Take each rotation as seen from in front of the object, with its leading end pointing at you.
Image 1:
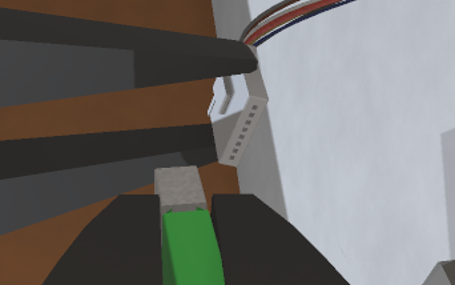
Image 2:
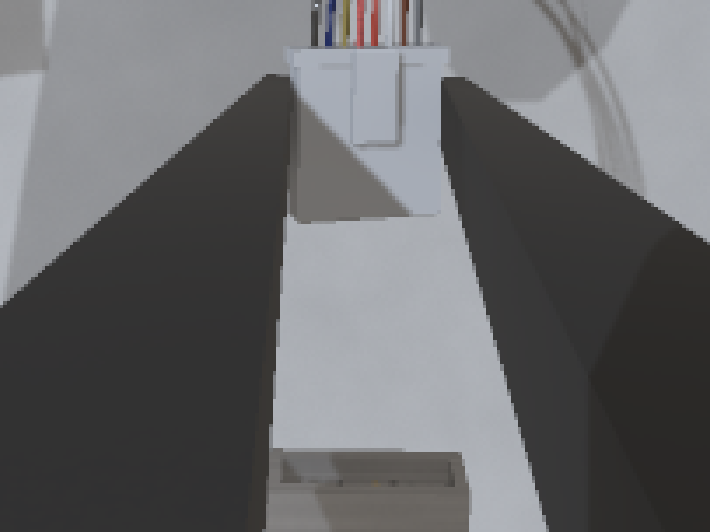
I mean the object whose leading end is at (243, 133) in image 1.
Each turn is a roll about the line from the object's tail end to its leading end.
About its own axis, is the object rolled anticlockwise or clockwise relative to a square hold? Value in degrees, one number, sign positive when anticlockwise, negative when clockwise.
-16
